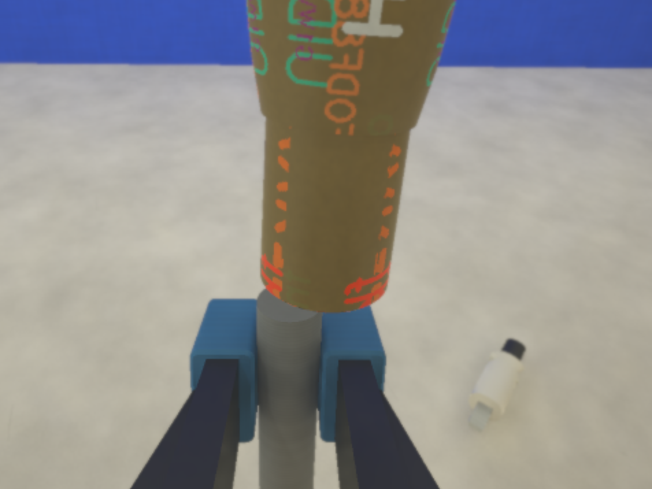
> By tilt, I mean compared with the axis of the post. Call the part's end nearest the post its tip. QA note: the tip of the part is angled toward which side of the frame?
Left
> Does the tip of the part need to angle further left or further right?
Further right
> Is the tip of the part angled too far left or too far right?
Too far left
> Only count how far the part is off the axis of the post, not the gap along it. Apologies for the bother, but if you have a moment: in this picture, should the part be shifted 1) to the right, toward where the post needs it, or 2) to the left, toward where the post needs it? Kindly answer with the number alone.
2
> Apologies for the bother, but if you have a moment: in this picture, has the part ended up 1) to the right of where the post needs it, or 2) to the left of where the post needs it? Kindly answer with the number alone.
1
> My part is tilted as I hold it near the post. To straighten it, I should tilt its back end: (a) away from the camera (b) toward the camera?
b
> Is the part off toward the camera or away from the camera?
toward the camera
